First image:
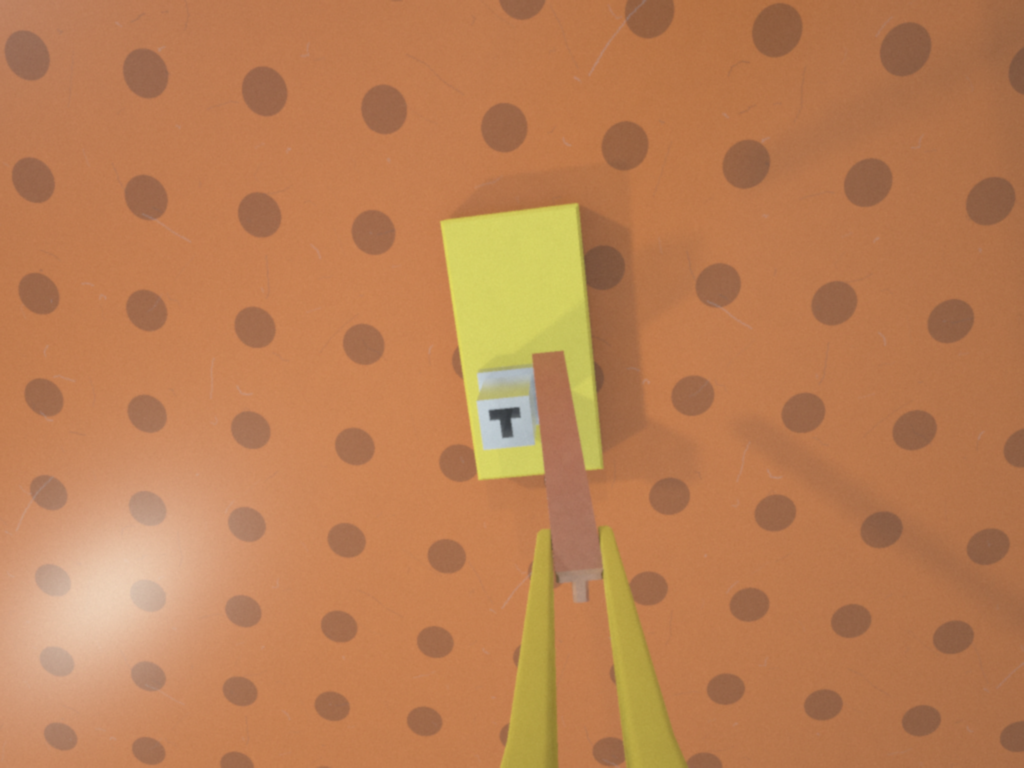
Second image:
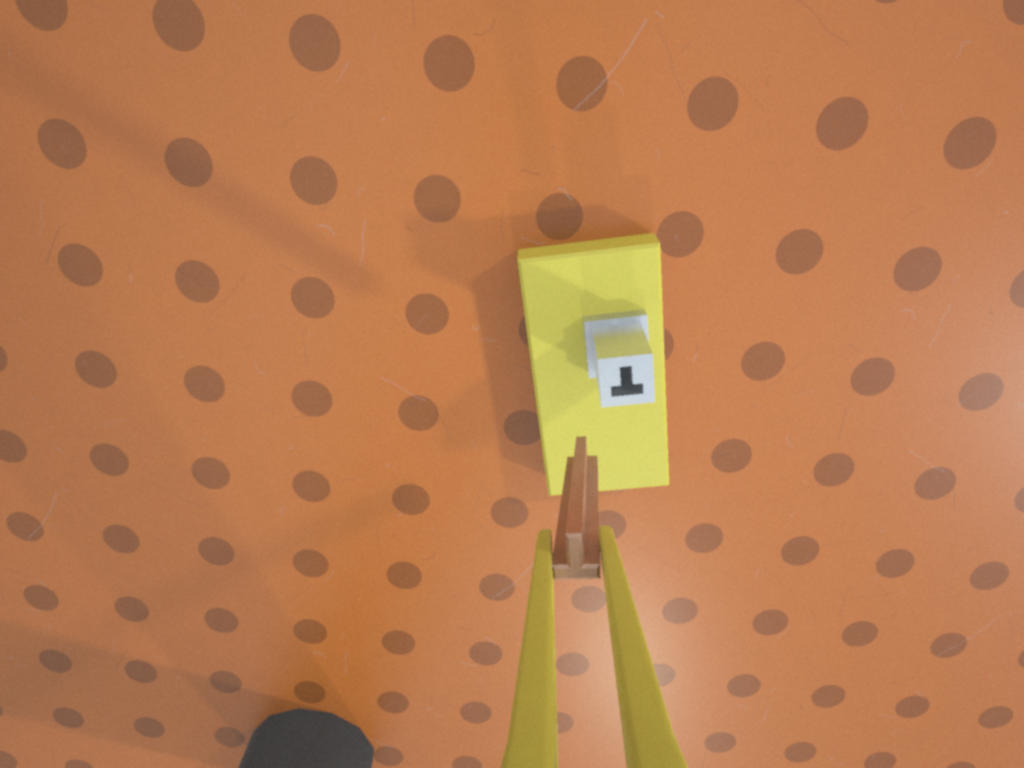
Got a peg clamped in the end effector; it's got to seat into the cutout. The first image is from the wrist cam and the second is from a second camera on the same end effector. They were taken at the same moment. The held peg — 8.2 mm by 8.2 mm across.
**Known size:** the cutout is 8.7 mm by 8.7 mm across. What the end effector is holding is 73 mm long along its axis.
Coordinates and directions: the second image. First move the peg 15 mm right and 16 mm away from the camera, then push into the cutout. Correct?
Not yet. That move goes the wrong way. Tilt the peg's rear end 18° away from the camera, pivoting on its tip. Shift the peg 15 mm right and 16 mm towards the camera. Then slide it straight in.
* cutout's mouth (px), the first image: (505, 423)
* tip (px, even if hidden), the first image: (548, 364)
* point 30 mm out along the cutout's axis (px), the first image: (497, 465)
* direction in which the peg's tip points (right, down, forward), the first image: [-0.03, -0.55, 0.83]
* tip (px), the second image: (582, 450)
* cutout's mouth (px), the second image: (626, 381)
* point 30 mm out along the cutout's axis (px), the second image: (642, 438)
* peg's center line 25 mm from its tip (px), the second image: (580, 476)
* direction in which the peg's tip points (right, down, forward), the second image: [0.12, -0.15, 0.98]
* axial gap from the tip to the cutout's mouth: 6 mm
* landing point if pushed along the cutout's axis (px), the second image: (580, 439)
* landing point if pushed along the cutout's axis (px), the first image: (548, 359)
